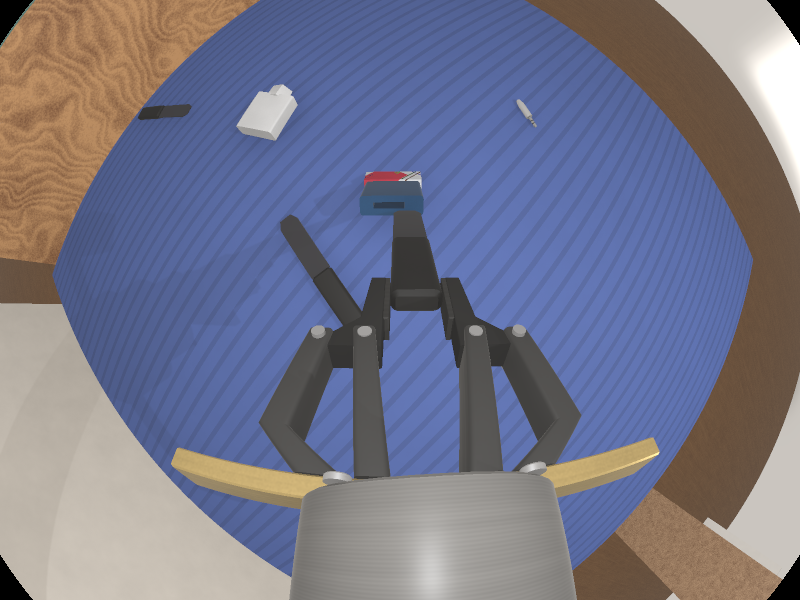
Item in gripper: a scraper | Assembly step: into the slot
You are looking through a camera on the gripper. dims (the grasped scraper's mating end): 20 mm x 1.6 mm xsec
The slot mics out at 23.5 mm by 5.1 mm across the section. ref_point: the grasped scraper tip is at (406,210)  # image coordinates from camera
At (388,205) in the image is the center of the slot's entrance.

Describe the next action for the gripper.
Swing the scraper's rear end 3° farther from the camera, pivoting on its leading end. Shift the scraper 13.9 mm left and 4.2 mm closer to the camera. Then slide it straight in.
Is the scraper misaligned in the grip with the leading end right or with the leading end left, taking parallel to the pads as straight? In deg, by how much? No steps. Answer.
1° left
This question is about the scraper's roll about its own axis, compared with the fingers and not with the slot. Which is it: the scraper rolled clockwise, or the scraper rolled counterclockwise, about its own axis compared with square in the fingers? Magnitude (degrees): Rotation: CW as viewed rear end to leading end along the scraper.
0°
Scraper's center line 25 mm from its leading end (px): (408,221)
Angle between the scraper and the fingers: 3°
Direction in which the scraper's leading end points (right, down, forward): [-0.01, -0.56, 0.83]
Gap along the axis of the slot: 0.2 mm
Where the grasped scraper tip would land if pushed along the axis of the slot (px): (406,210)
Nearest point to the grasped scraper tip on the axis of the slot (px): (388,205)
